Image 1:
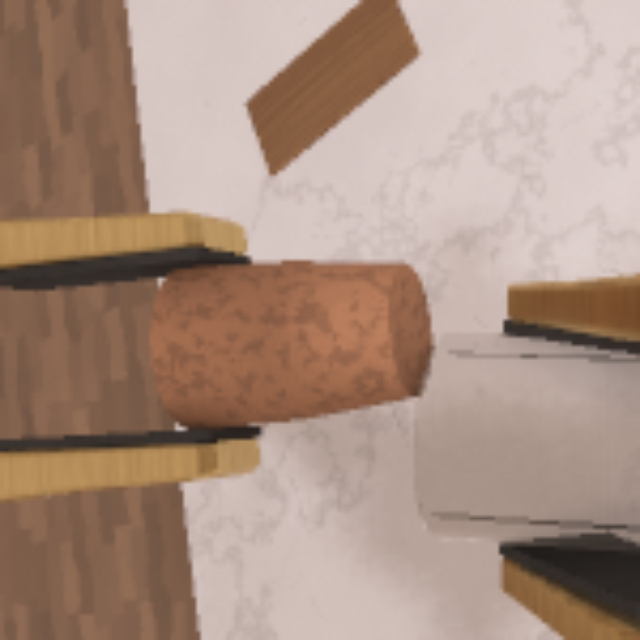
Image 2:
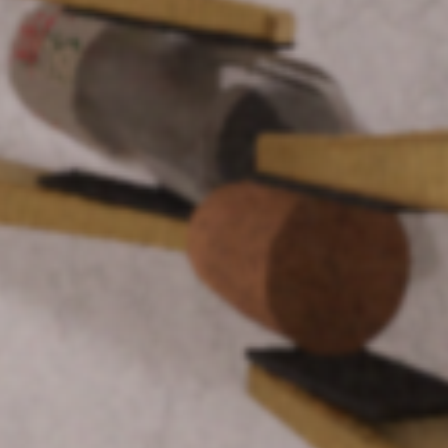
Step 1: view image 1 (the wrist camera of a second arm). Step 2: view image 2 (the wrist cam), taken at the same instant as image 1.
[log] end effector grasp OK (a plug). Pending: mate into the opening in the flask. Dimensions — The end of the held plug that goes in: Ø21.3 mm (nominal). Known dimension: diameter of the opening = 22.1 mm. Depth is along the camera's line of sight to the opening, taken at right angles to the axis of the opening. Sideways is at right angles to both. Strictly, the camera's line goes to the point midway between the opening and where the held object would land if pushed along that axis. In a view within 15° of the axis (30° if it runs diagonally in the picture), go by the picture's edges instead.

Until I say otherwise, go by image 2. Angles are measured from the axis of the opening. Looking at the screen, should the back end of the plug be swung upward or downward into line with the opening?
downward
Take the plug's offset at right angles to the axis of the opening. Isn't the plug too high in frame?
No
